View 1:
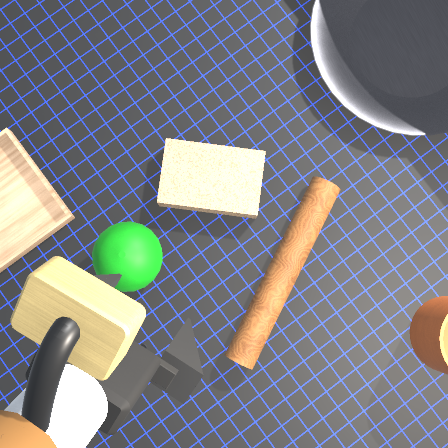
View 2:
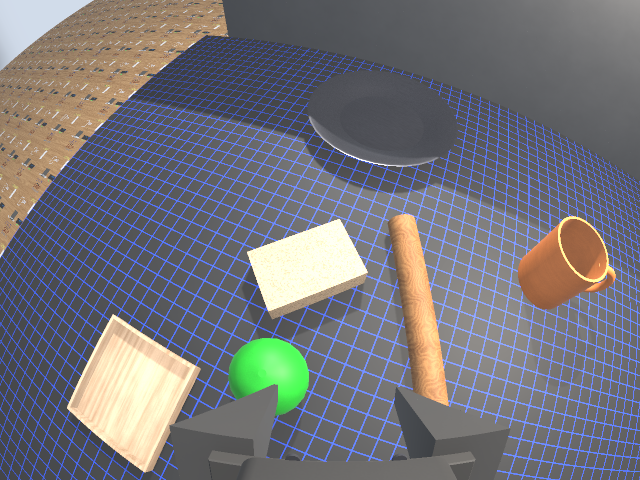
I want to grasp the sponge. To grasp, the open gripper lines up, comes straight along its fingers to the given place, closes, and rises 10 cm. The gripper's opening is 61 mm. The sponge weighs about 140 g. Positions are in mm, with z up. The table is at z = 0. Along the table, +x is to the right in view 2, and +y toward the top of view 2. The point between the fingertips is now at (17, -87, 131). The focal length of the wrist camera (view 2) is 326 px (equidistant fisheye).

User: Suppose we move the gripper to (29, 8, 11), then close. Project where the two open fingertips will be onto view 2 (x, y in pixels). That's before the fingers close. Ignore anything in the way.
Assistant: (309, 296) and (372, 298)

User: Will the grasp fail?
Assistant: Yes

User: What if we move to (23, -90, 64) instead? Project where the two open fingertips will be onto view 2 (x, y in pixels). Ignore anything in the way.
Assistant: (297, 400) and (382, 402)

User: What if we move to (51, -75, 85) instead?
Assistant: (337, 378) and (426, 376)

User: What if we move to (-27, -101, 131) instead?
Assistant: (195, 412) and (310, 424)

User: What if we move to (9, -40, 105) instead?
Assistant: (273, 320) and (369, 323)
